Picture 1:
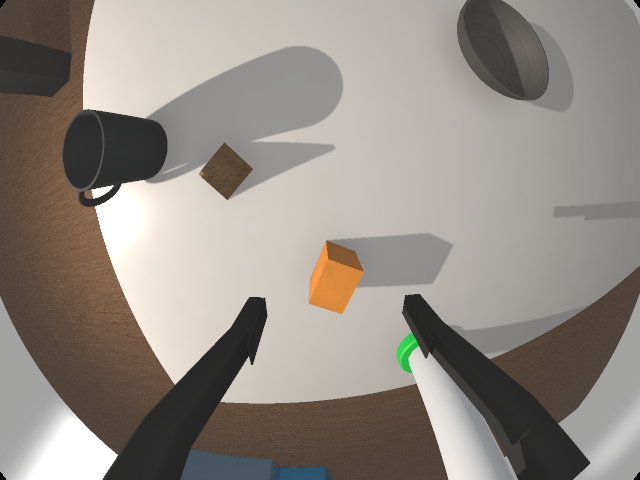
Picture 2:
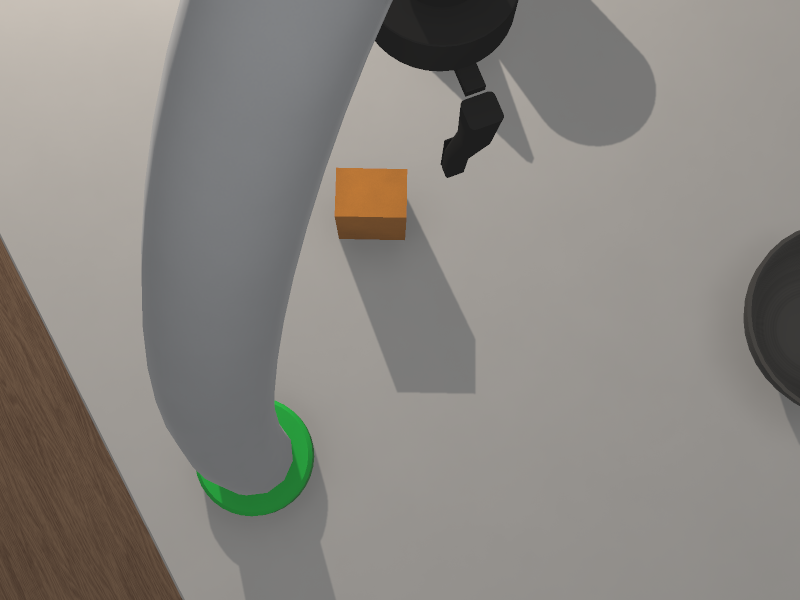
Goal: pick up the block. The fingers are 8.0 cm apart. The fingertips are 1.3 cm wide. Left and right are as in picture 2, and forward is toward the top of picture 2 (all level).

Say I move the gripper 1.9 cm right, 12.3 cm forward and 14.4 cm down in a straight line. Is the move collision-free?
Yes
